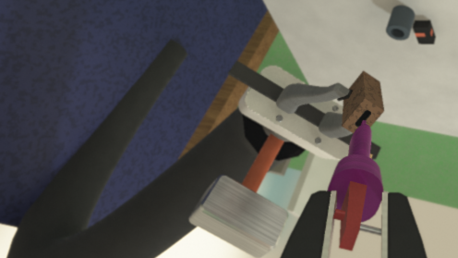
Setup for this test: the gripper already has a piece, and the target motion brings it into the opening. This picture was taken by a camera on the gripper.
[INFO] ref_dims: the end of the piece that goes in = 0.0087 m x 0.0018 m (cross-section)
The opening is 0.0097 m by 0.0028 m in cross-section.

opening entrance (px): (363, 118)
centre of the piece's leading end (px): (362, 128)
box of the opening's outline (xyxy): [355, 110, 370, 126]
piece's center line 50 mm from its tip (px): (352, 209)
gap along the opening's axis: 10 mm
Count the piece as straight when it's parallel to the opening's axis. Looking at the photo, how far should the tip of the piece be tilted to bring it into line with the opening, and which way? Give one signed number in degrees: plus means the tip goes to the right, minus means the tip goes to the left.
-4°
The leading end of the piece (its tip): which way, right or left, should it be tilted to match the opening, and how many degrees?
Left, 4°
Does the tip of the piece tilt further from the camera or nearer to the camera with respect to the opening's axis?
further
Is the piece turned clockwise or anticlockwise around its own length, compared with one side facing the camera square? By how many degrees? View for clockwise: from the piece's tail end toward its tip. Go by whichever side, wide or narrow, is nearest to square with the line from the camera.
clockwise, 10 deg
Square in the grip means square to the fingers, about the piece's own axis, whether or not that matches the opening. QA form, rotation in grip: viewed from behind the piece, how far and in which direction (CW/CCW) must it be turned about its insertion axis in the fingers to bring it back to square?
15° CCW
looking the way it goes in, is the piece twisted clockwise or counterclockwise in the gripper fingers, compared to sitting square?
clockwise
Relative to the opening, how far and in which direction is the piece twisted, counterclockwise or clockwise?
It's twisted 20° counterclockwise.
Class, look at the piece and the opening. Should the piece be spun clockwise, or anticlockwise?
clockwise
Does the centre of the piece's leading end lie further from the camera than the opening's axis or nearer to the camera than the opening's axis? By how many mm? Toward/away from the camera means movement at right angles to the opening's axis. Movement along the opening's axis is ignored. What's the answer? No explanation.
nearer, 2 mm
